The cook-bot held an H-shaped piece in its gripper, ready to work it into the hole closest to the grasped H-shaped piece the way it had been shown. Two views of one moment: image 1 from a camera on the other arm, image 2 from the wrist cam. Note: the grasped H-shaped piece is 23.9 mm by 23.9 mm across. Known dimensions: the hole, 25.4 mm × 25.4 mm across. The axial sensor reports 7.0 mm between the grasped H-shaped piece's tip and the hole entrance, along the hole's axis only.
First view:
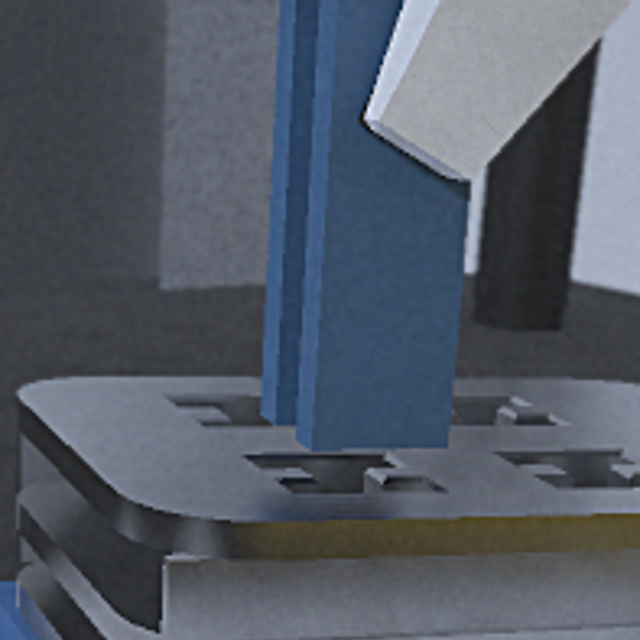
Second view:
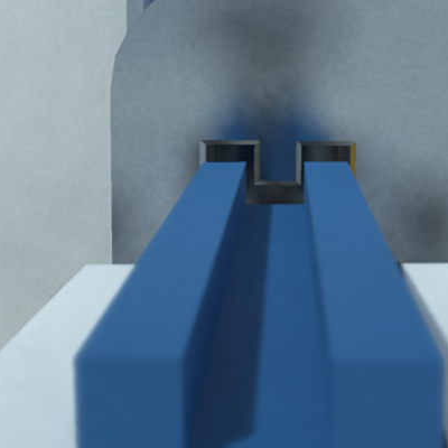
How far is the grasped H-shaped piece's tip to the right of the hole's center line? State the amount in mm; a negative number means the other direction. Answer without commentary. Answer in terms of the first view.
1.1
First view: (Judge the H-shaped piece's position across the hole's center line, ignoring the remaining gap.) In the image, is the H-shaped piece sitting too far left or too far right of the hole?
Right
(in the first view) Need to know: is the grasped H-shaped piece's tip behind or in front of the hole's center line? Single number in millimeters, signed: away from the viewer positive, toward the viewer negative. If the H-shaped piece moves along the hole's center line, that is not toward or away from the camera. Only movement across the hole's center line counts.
0.0
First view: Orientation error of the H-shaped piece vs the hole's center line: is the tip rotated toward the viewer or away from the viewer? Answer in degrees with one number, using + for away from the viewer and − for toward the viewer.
2
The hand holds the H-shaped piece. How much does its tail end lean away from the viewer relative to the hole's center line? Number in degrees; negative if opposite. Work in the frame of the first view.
-2
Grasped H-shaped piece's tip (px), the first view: [352, 431]
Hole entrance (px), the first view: [343, 472]
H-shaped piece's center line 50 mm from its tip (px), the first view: [374, 106]
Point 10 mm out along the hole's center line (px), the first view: [347, 412]
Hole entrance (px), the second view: [277, 217]
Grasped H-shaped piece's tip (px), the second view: [275, 232]
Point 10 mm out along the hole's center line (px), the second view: [277, 230]
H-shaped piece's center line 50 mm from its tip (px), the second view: [269, 335]
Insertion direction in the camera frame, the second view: [0.02, -0.12, 0.99]
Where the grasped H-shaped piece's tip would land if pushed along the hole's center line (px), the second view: [274, 223]
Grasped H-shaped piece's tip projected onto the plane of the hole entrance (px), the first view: [349, 473]
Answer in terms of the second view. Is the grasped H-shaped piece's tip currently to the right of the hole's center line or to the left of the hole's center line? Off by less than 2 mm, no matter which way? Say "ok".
ok
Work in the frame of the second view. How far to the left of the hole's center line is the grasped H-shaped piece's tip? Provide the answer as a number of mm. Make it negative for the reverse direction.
0.4
